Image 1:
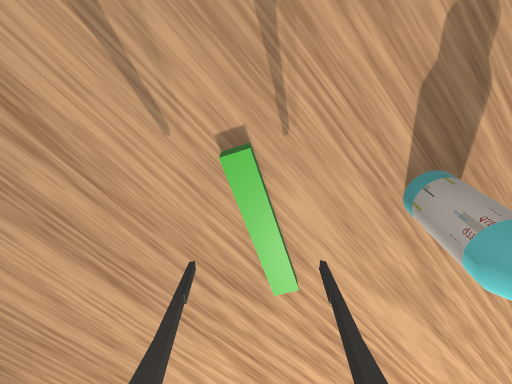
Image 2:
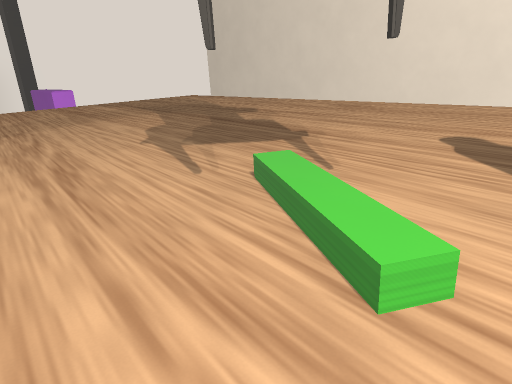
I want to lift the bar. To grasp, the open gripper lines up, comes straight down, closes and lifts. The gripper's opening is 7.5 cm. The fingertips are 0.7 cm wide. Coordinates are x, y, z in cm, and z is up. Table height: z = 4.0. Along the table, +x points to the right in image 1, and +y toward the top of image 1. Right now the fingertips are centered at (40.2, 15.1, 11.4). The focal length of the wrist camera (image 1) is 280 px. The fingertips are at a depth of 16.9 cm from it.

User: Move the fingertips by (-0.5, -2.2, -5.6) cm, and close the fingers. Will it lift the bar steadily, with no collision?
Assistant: No.

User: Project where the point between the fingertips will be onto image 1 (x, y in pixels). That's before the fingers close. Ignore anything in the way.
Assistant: (250, 240)

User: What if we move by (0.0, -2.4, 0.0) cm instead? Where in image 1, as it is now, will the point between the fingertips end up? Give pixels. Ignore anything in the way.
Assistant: (257, 293)

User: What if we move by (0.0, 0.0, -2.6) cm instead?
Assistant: (257, 239)
